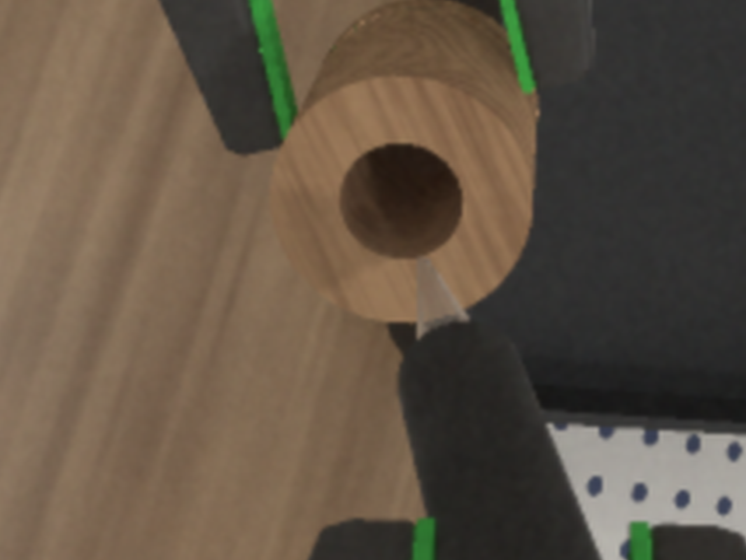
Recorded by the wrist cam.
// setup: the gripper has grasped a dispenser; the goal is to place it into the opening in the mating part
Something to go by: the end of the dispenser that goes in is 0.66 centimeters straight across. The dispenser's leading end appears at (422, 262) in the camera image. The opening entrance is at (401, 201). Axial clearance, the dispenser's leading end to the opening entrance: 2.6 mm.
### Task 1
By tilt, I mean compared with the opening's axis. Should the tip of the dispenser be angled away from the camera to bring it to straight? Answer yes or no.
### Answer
no
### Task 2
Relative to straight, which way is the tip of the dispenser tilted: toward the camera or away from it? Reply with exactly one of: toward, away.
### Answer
away
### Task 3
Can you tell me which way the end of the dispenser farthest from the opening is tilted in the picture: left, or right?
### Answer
Right
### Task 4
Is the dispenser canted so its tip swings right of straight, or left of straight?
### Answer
Left
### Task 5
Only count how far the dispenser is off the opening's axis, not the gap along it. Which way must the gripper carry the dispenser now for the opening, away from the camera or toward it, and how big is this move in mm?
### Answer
Toward the camera, 5 mm.
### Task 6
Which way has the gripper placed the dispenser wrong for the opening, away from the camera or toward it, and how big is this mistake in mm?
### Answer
Away from the camera, 5 mm.
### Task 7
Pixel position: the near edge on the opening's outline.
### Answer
(414, 144)
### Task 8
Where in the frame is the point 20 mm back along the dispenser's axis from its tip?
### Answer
(453, 358)
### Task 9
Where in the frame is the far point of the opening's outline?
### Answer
(388, 257)
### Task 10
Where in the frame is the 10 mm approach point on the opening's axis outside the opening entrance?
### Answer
(390, 244)
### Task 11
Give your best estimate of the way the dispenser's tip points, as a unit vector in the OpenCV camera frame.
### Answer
[-0.19, -0.19, 0.96]
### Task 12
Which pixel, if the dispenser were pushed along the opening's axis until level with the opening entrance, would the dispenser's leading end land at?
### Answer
(425, 251)
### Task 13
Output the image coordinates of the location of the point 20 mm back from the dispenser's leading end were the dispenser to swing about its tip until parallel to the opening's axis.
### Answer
(402, 364)
